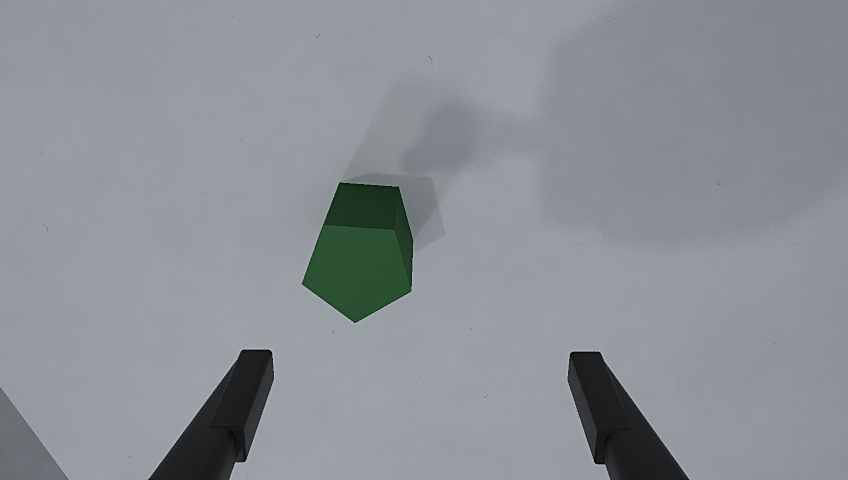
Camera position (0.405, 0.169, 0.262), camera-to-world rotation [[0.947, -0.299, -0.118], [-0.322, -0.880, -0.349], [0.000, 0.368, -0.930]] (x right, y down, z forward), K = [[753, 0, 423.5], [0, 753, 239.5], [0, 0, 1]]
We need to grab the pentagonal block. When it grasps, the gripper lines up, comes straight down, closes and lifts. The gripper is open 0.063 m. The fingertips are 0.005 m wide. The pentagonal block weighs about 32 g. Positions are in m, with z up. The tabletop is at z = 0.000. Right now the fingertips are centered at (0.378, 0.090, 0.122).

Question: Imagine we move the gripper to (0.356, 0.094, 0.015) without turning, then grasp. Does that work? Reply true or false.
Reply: true

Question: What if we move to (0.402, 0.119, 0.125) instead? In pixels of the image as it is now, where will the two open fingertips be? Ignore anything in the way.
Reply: (327, 213) and (654, 215)

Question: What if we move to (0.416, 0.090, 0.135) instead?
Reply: (442, 340) and (770, 342)

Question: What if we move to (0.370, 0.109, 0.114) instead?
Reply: (209, 281) and (501, 283)

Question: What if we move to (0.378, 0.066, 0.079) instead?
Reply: (335, 353) and (562, 355)

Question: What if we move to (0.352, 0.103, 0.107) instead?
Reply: (159, 311) and (433, 313)

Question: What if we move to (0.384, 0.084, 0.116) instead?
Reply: (315, 364) and (598, 365)

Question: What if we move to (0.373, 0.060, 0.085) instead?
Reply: (323, 387) and (553, 389)

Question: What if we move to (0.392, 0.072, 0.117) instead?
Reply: (367, 401) and (646, 403)
